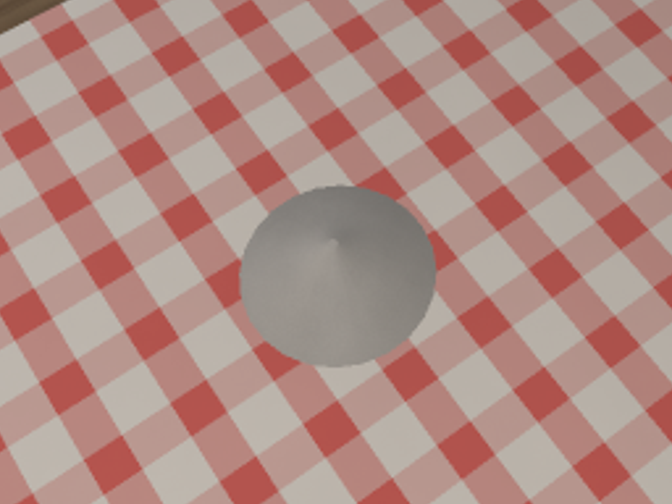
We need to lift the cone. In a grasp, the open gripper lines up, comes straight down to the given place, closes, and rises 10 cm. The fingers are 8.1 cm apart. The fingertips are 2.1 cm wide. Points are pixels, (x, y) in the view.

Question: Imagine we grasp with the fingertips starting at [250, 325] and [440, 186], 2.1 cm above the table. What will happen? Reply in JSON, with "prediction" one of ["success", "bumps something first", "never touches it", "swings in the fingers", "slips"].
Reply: {"prediction": "slips"}
